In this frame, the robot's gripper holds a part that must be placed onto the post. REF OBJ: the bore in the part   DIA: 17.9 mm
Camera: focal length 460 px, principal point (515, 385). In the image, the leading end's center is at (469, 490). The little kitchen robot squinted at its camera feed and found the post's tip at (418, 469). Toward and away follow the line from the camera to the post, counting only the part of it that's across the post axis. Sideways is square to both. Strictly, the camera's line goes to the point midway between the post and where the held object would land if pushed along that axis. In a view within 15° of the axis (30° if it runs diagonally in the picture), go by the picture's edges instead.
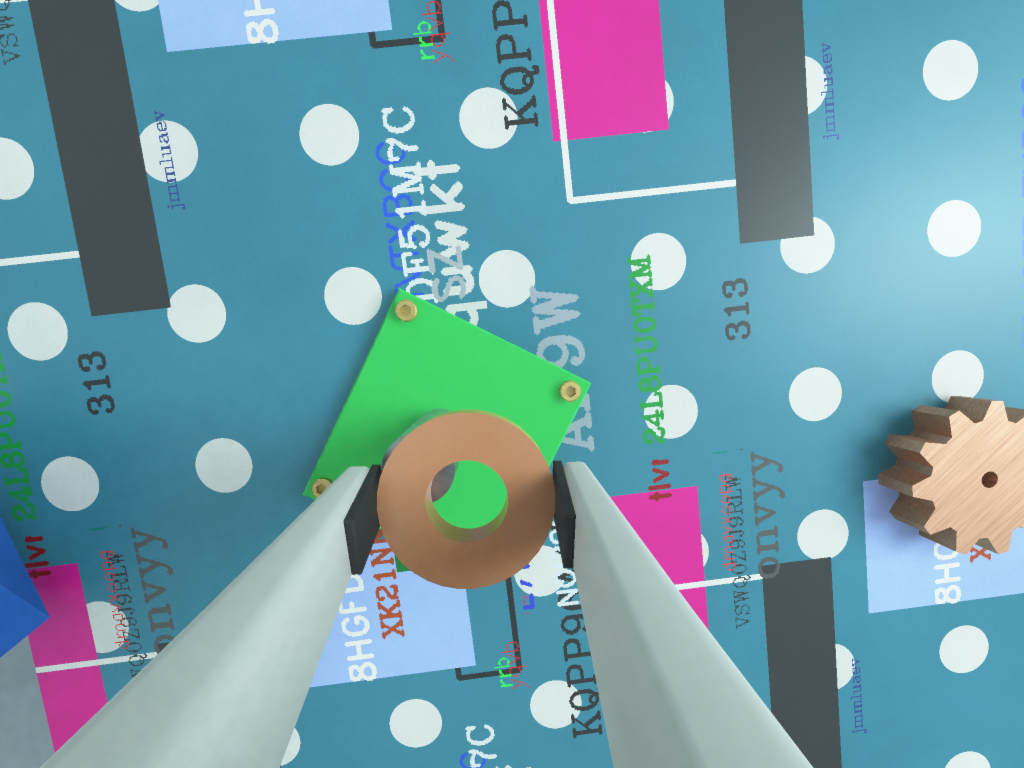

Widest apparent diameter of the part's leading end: 164 px
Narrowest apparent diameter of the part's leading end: 161 px
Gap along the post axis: 1 mm
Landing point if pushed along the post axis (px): (469, 489)
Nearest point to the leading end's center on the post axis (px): (417, 471)

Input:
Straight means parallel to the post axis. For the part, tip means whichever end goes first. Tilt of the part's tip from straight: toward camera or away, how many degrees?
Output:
Away, 3.5°

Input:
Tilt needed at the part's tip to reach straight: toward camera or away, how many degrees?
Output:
Toward, 3.5°
